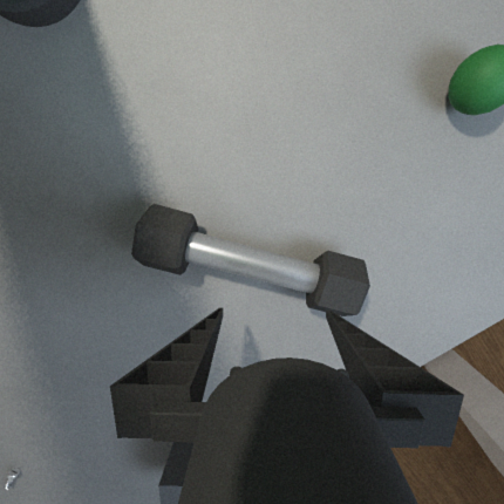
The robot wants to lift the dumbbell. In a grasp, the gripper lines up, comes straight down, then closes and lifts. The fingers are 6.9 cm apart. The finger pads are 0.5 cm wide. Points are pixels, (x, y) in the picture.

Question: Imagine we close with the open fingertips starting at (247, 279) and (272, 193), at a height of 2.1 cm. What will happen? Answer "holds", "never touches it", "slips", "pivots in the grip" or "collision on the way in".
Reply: holds
